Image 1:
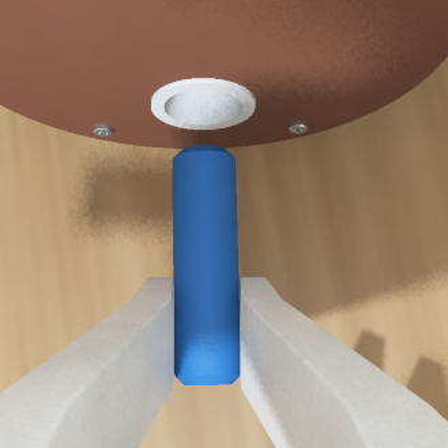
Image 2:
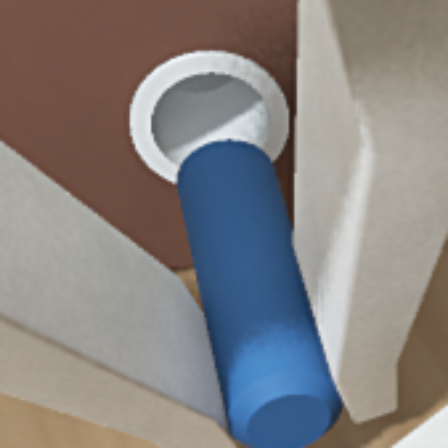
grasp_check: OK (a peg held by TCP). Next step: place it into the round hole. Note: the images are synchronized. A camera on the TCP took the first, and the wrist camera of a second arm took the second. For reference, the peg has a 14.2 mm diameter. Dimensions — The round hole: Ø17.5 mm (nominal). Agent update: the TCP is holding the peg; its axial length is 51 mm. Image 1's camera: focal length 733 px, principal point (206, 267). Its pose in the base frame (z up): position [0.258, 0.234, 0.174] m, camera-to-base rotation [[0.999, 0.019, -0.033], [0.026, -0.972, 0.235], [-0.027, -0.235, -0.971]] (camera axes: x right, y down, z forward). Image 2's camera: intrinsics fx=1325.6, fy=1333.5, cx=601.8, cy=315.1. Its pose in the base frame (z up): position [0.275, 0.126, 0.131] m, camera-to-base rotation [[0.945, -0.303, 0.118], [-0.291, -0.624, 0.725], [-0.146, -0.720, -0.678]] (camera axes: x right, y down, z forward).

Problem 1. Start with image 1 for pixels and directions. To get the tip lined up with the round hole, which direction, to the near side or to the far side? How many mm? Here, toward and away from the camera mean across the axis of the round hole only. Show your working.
Image 1: tip at (203, 151), round hole at (203, 108)
Image 2: tip at (224, 170), round hole at (211, 124)
Let g be the gap along the axis, d the offset away from image 1's camera, and s the offset to the right in image 1
s ≈ 0.1 mm
In image 1 it looks 9.5 mm out along the axis: 0.9 g + 0.44 d = 9.5
In image 2 it looks 6.9 mm out along the axis: 0.51 g + 0.85 d - 0.12 s = 6.9
Solving: g = 9.3 mm, d = 2.5 mm
Answer: 2.5 mm to the near side
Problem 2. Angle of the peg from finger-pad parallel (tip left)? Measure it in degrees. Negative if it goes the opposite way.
1
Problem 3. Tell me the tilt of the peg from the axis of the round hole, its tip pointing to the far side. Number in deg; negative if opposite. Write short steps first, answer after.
If it were straight, the peg would be seen about 67° from end-on
It's seen about 72° from end-on
Its back end leans 72 - 67 = 5° to the far side, so its tip points to the near side
Answer: -5
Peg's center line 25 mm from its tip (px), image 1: (205, 263)
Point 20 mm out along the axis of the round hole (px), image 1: (203, 193)
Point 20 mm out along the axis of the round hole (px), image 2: (226, 197)
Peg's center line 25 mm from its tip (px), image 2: (253, 282)
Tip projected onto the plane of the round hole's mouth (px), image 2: (217, 137)
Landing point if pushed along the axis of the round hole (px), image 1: (203, 112)
